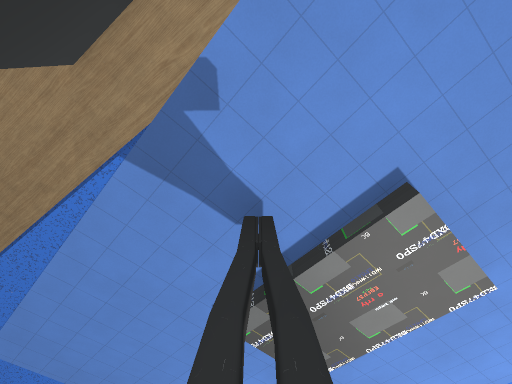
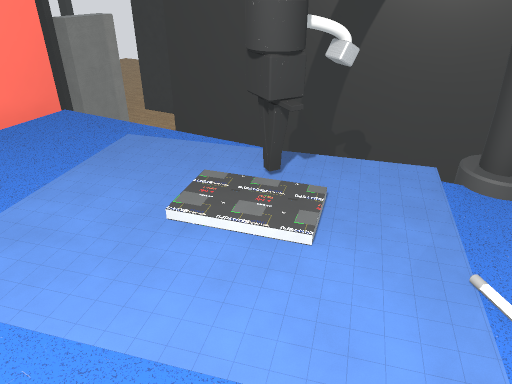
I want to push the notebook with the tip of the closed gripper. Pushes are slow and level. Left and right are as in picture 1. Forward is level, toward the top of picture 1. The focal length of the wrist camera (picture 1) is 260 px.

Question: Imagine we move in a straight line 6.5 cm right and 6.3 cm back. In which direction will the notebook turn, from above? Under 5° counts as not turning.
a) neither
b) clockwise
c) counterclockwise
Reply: a

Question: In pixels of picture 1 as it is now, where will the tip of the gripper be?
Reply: (352, 302)
